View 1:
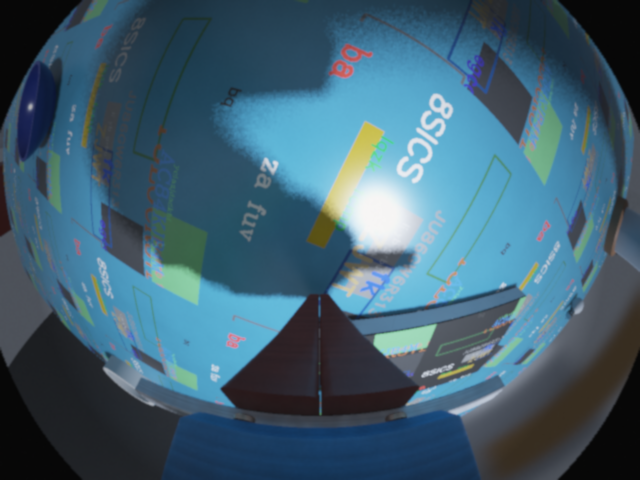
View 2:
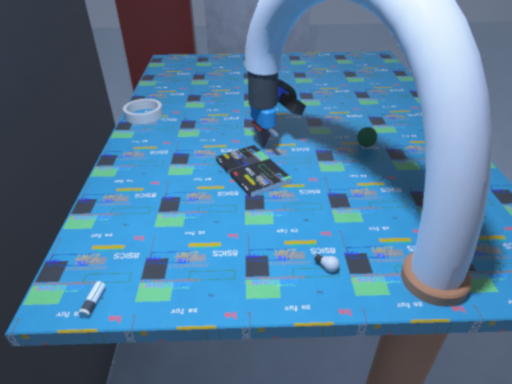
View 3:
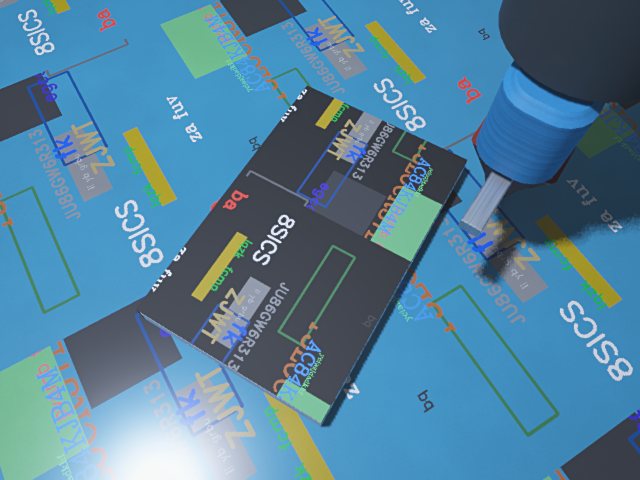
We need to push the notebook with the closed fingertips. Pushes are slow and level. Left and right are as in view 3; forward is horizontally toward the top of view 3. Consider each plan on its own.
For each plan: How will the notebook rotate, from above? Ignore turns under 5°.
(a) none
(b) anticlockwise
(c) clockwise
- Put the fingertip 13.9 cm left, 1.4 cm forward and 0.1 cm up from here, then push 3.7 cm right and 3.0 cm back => a
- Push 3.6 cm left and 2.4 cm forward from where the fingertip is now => b
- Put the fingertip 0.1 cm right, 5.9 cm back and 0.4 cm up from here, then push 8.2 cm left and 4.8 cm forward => b
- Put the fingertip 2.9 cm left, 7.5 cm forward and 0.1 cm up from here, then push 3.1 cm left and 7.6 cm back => c
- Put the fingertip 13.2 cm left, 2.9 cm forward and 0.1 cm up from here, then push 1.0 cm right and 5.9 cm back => b
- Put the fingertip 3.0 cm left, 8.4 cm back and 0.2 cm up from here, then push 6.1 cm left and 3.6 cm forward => c
